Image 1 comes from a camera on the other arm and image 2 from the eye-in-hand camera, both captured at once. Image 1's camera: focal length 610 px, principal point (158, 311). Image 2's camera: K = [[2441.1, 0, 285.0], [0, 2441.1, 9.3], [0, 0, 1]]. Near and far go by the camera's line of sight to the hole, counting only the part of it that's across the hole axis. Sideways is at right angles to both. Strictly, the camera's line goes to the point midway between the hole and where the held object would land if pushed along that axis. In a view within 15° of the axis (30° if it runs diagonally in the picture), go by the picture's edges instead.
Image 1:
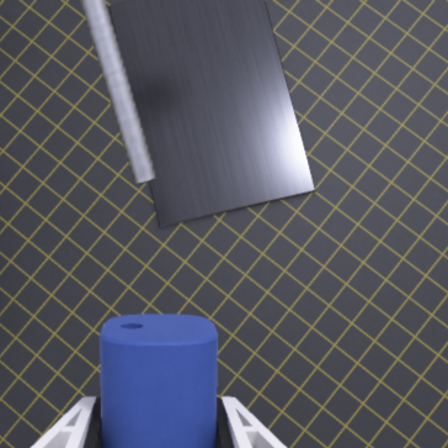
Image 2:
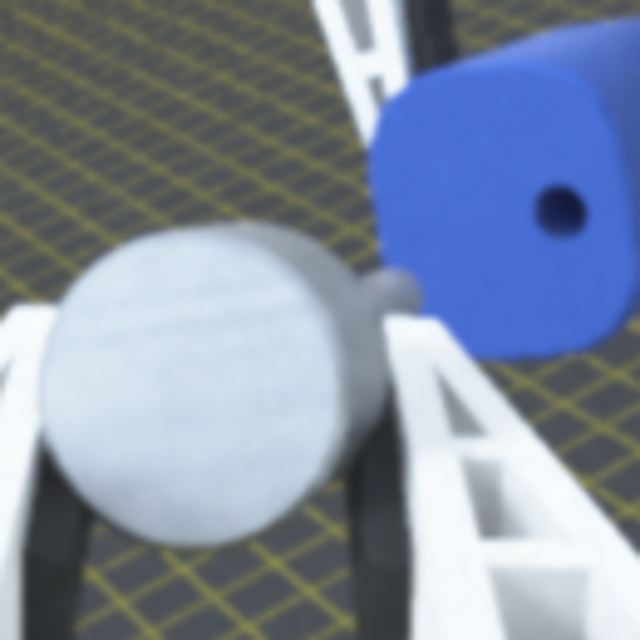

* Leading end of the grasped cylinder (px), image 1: (146, 181)
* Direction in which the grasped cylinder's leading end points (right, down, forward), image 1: [0.28, 0.91, 0.31]
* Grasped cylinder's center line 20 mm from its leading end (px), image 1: (116, 81)
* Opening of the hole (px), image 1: (131, 326)
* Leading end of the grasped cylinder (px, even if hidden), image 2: (394, 297)
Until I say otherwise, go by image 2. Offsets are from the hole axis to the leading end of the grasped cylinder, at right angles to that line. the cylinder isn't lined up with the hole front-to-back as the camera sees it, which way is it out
back, away from the camera
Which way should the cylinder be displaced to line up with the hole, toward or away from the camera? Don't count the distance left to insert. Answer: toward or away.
toward
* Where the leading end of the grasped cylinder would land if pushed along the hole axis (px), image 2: (528, 225)
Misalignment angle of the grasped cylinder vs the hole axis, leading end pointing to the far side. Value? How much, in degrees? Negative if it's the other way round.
17.7
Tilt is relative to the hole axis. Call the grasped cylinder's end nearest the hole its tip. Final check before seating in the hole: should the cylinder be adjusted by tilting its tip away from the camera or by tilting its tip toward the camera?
It should be adjusted by tilting its tip 17.7° toward the camera.
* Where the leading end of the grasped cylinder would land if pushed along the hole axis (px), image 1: (146, 325)
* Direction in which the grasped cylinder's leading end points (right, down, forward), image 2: [0.18, 0.05, 0.98]
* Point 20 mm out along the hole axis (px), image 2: (477, 257)
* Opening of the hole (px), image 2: (560, 212)
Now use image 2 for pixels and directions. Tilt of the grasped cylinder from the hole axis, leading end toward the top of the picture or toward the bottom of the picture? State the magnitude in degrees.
Down, 0.5°
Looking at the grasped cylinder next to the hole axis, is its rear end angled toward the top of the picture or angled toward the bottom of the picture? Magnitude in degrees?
Up, 0.5°
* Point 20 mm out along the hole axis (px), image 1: (131, 231)
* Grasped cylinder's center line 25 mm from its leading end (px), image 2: (343, 321)
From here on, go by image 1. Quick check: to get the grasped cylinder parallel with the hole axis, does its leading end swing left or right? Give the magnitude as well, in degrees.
Left, 16.6°
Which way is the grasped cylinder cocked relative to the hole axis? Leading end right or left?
Right
